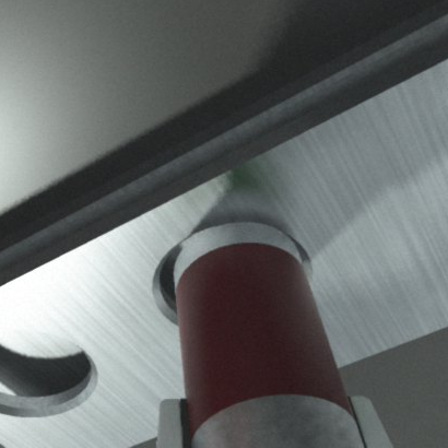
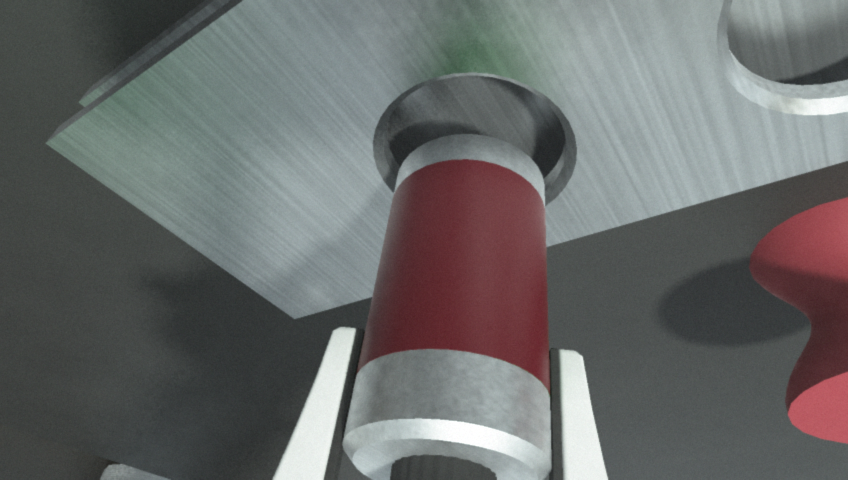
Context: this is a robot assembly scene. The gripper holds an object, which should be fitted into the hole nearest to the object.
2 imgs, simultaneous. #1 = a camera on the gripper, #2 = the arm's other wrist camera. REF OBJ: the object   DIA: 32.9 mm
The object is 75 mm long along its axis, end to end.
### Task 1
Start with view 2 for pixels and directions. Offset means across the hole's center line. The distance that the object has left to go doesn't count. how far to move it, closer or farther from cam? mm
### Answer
closer, 8 mm
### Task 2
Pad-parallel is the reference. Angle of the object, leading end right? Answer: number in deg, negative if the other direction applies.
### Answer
0
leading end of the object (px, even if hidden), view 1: (235, 264)
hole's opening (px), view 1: (232, 284)
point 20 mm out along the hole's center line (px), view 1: (244, 344)
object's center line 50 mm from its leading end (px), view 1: (273, 442)
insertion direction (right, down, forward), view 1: [-0.03, -0.60, 0.80]
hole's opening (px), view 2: (472, 159)
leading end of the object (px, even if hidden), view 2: (470, 184)
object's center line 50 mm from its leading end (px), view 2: (451, 393)
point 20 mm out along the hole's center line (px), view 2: (466, 230)
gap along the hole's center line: 0 mm
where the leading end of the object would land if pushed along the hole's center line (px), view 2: (470, 184)
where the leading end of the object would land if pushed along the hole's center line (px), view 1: (235, 264)
